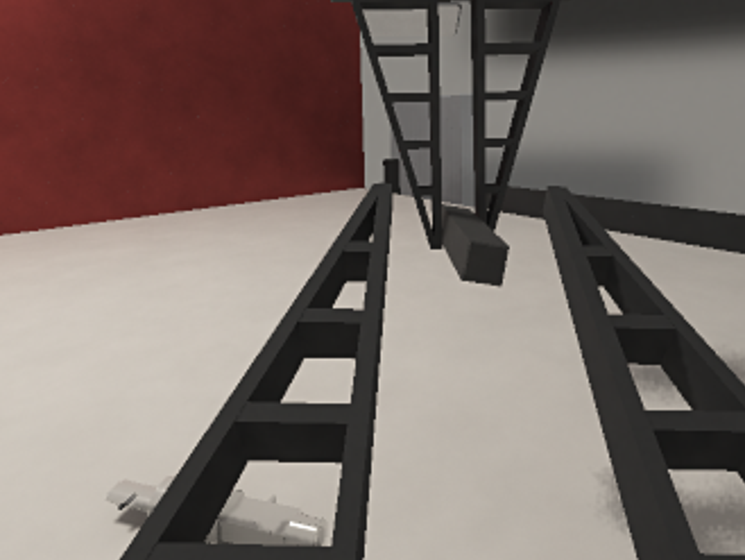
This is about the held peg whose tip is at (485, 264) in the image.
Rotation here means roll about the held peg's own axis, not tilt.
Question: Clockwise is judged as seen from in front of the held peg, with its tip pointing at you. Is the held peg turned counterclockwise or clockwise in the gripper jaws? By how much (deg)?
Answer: 11.6° clockwise
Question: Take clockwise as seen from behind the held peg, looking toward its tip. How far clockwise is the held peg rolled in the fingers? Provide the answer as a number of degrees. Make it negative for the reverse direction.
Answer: -11.6
